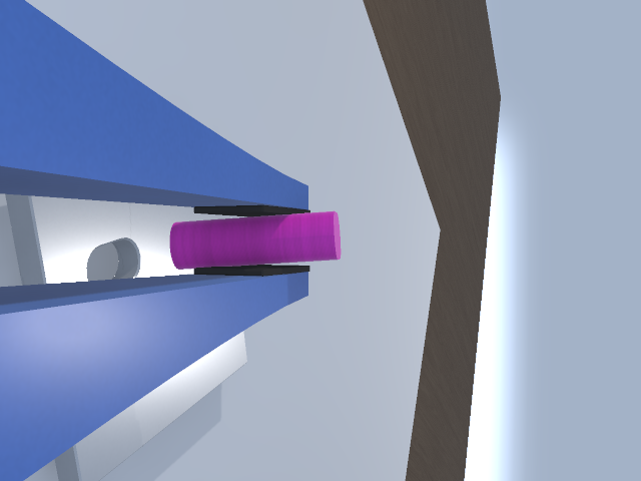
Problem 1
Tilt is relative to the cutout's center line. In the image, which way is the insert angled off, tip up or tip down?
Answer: Tip down
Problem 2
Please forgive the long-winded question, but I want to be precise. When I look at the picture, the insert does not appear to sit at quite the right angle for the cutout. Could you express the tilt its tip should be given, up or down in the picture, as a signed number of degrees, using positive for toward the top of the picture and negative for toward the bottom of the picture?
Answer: +4°
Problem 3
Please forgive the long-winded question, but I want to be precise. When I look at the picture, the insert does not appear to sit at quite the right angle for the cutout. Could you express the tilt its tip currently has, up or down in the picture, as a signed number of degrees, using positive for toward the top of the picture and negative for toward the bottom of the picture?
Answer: -4°
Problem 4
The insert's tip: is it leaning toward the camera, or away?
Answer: toward
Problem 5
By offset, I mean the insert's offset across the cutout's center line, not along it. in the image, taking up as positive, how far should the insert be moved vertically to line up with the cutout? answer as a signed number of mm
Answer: -4.6 mm
